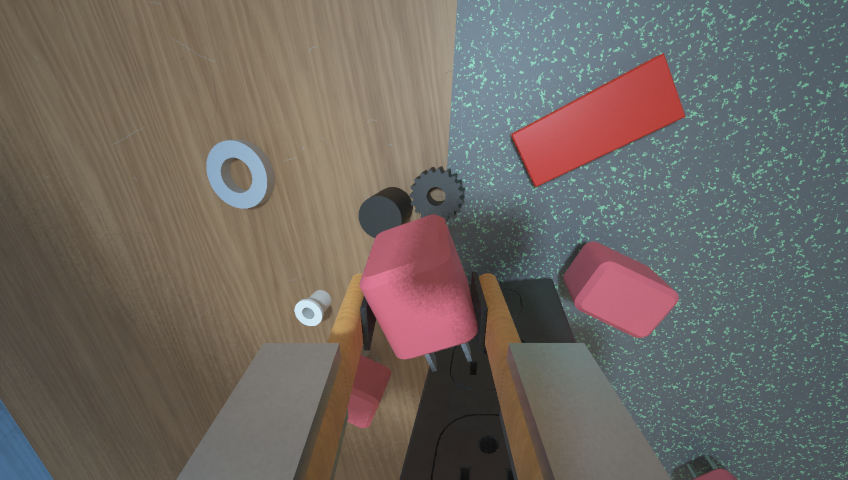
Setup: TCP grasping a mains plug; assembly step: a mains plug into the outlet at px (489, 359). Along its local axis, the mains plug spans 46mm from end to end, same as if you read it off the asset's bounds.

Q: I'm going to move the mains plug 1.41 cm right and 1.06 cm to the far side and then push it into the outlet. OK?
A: No. Tilt the mains plug's rear end 10 deg right and 7 deg to the far side, pivoting on its tip. Roll it 10 deg clockwise, as seen from its rear end. Then make that move, and slide it straight in.

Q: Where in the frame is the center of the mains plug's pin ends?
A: (450, 349)

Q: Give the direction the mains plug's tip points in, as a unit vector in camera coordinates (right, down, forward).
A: [0.35, 0.86, 0.38]

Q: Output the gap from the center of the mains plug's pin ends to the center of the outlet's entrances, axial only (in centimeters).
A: 1.44 cm

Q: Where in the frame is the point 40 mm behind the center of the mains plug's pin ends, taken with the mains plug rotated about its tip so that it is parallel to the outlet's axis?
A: (431, 246)

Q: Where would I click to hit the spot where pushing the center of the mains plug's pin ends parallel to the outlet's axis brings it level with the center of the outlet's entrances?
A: (456, 382)
